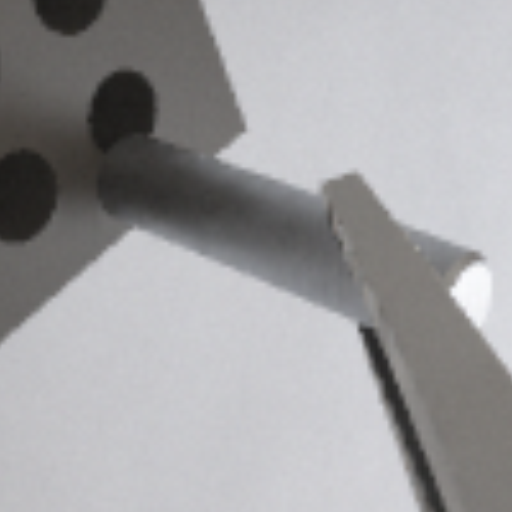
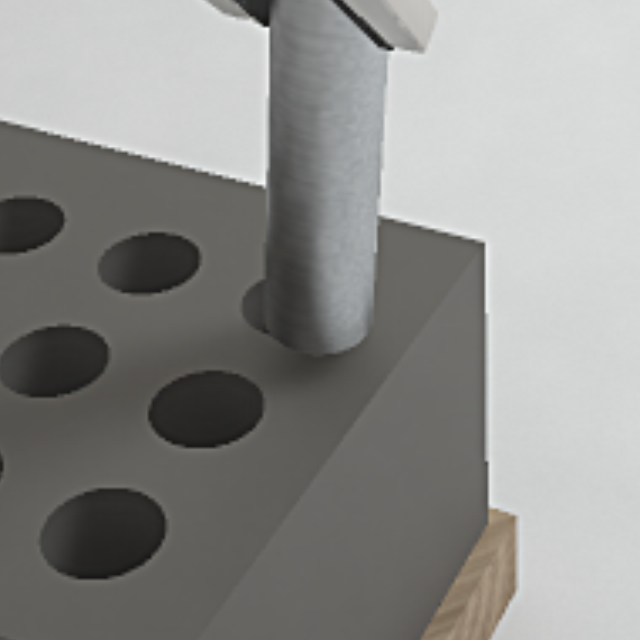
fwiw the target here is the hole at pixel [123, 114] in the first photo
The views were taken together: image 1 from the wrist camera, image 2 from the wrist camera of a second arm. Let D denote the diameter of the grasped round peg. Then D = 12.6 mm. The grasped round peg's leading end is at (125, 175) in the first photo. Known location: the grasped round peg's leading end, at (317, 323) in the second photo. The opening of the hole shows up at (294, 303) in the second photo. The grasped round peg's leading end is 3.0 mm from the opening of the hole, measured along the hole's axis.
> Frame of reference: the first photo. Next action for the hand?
Tilt the grasped round peg's rear end 4.8° toward the top of the picture and 3.3° to the near side, pivoting on its tip. Shift the grasped round peg 0.8 cm toward the top of the picture. Then push it straight in.
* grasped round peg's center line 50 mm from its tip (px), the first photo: (417, 288)
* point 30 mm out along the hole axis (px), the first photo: (279, 144)
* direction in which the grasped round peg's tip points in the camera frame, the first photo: [-0.65, -0.33, 0.68]
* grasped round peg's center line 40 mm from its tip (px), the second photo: (329, 32)
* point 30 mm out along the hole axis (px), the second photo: (280, 89)
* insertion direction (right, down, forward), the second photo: [0.04, 0.90, 0.43]
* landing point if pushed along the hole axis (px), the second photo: (319, 344)
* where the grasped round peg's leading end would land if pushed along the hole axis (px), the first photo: (112, 171)
